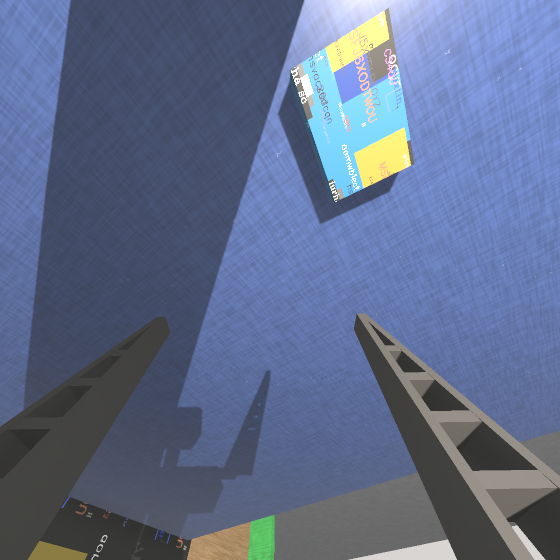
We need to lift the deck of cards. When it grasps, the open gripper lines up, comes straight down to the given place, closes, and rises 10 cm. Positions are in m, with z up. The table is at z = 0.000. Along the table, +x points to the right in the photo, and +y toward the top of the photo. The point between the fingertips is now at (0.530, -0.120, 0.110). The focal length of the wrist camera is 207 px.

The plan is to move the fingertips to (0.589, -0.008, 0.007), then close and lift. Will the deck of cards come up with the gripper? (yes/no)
yes
